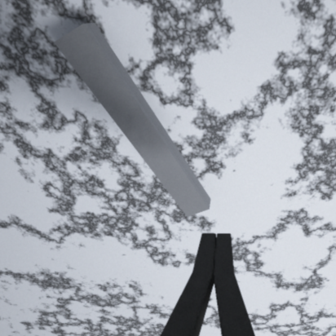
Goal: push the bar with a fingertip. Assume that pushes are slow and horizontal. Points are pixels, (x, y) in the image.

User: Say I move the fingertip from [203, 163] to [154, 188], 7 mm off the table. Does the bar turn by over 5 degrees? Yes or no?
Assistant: Yes
